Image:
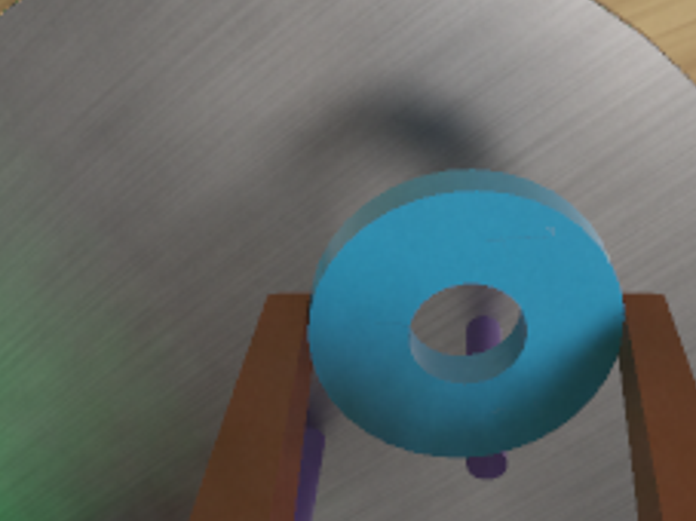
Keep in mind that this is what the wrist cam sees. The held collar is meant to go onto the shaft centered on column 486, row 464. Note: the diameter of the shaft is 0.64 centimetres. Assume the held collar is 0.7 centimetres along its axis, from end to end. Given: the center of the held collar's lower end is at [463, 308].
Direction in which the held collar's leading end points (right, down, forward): [-0.09, -0.54, 0.84]
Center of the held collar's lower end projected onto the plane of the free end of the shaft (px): [463, 288]
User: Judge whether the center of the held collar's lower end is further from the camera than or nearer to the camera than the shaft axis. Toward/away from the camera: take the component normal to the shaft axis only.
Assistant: Nearer
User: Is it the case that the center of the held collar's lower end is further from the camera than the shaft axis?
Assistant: No
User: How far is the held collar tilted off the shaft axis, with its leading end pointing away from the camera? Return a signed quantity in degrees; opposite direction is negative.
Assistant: 0
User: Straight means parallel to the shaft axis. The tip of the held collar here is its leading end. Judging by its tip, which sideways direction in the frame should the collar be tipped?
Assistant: Right
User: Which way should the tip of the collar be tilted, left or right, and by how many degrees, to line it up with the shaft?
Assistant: Right, 5 degrees
